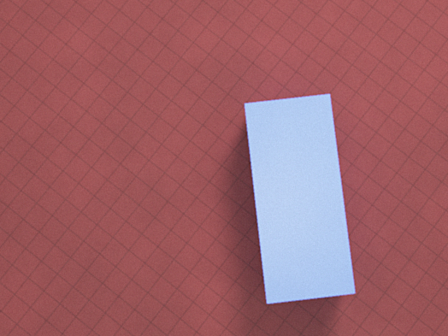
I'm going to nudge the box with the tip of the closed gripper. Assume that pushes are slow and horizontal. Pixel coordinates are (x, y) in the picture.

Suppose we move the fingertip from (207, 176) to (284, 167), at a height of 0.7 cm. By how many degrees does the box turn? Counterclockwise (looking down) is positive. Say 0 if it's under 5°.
-26
